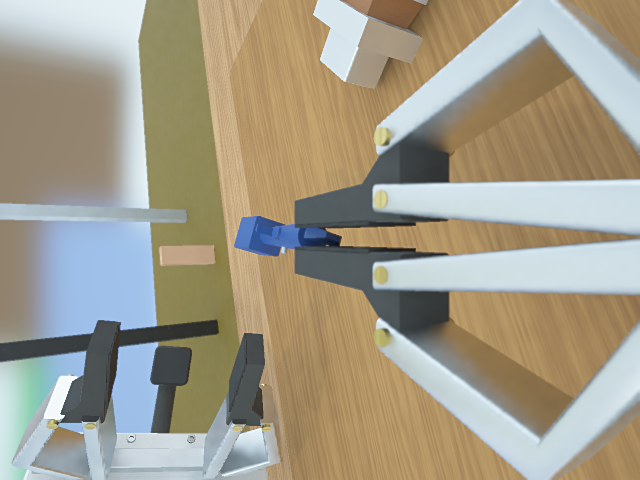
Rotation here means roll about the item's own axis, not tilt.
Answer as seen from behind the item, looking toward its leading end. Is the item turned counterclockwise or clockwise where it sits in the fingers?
clockwise
